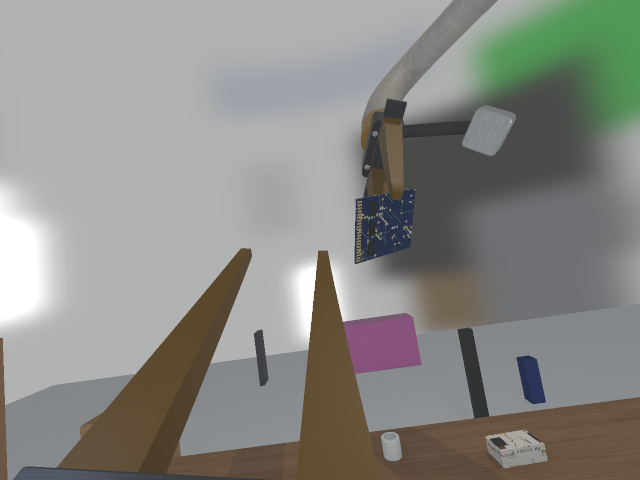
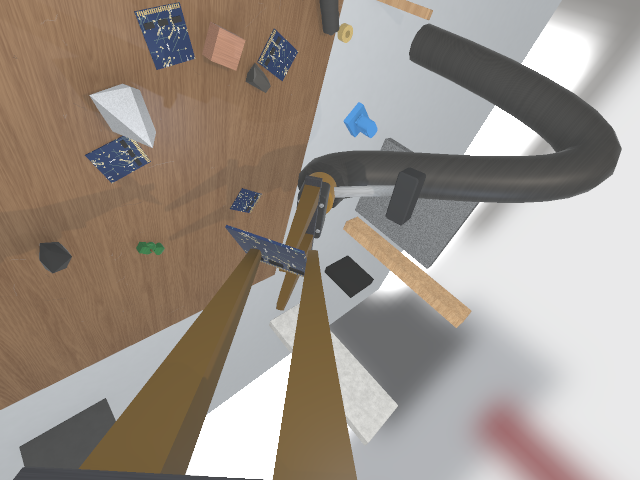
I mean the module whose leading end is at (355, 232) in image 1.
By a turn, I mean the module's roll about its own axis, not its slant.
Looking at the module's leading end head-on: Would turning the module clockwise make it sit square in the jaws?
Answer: Yes
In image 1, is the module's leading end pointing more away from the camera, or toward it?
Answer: Toward
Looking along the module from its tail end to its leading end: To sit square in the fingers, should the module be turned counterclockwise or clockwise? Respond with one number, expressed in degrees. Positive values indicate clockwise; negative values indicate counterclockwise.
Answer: -18
